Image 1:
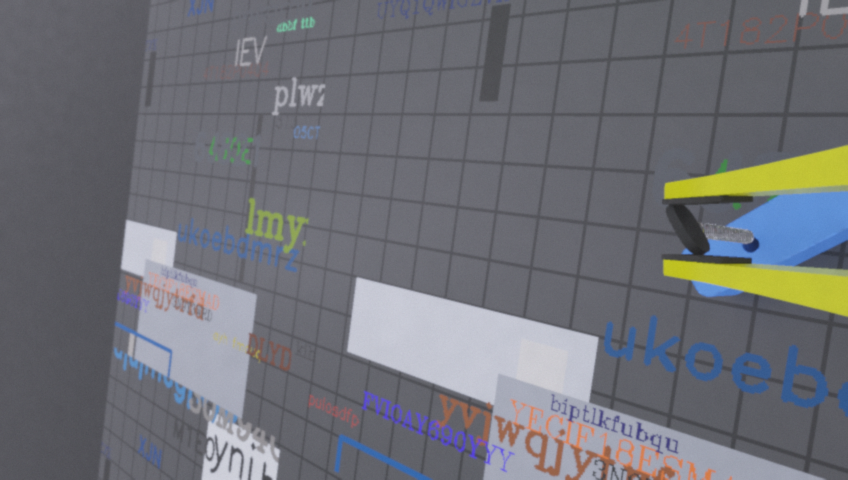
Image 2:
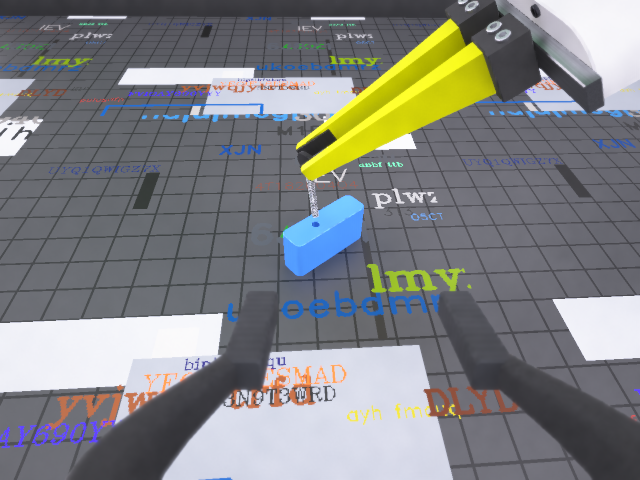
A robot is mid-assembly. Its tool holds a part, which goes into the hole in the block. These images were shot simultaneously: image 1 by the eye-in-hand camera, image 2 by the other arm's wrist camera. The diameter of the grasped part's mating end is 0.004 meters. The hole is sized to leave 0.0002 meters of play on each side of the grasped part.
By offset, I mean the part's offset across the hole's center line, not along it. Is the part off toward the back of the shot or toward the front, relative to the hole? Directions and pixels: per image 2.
Toward the back
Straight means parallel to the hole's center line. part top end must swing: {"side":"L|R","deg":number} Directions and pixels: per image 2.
{"side":"R","deg":7}
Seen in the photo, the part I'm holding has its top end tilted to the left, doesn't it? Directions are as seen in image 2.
Yes
